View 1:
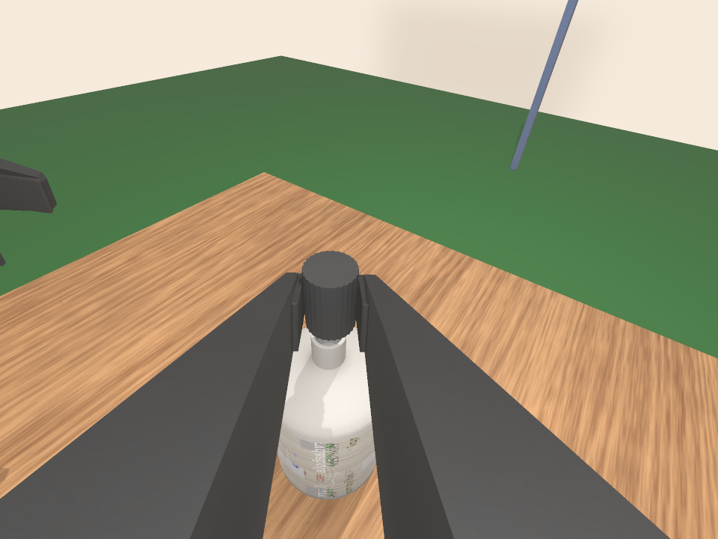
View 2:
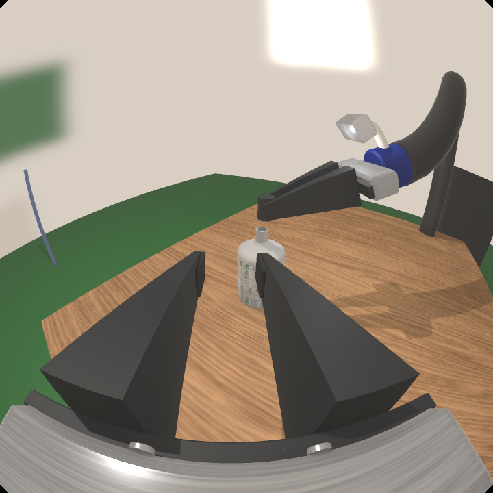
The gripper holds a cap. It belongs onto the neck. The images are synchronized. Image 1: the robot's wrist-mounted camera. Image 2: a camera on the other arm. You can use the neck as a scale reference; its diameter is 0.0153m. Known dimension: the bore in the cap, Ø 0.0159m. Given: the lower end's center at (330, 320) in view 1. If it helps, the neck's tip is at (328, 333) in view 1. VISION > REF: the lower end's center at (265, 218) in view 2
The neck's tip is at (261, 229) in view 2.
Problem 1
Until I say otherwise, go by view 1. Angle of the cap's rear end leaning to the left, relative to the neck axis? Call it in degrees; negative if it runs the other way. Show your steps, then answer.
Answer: Lower end at (330, 320)
20 mm back along its center line: (330, 283)
If it were straight, that would be at (330, 283)
The difference has a component of 0.0 px to the right
At about 2.81 px/mm, that's 0.0 / 2.81 = 0.0 mm
Its rear end leans asin(0.0 / 20) = 0° that way
Final answer: 0

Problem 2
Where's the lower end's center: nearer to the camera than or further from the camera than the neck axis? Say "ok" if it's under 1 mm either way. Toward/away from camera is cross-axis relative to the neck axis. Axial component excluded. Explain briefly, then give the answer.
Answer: View 1: lower end at (330, 320), neck at (328, 333)
View 2: lower end at (265, 218), neck at (261, 229)
Let g be the gap along the axis, d the offset away from view 1's camera, and s the offset to the right in view 1
s ≈ 0.9 mm
In view 1 it looks 5.1 mm out along the axis: 0.62 g + 0.78 d = 5.1
In view 2 it looks 12.9 mm out along the axis: 0.9 g - 0.05 d + 0.42 s = 12.9
Solving: g = 13.7 mm, d = -4.3 mm
Final answer: Nearer
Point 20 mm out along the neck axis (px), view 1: (328, 301)
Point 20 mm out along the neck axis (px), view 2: (262, 213)
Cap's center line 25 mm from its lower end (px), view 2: (266, 198)
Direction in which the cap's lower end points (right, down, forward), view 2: [0.01, 0.87, 0.50]
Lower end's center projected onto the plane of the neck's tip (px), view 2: (265, 228)
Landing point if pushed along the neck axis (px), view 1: (330, 341)

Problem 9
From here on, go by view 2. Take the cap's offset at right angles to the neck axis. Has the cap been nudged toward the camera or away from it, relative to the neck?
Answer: Away from it

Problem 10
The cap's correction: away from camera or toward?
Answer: Toward the camera.
